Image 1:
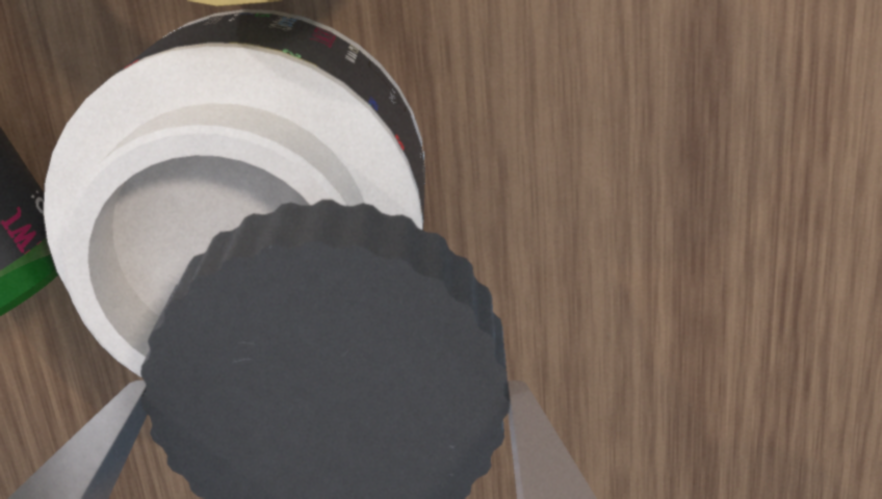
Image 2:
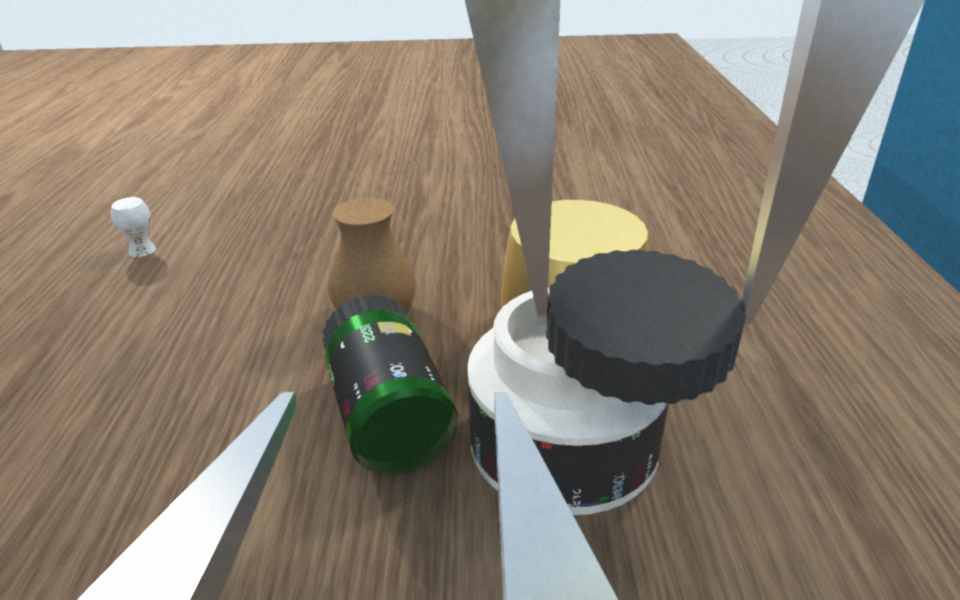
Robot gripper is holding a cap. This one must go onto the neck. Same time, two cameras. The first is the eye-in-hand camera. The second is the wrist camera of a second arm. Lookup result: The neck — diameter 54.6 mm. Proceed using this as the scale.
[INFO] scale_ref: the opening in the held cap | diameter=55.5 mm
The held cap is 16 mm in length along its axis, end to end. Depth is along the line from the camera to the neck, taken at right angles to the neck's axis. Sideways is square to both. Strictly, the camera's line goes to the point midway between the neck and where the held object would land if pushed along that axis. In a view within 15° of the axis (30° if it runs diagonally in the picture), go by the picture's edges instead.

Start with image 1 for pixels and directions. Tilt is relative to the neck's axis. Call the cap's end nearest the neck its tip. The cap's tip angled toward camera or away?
toward
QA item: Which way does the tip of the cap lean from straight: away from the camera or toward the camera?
The tip leans 3° toward the camera.
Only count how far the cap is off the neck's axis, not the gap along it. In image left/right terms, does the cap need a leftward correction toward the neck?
Yes
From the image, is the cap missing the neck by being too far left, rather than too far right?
No
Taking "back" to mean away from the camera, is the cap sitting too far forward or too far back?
too far back
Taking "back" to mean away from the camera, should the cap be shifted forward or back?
forward
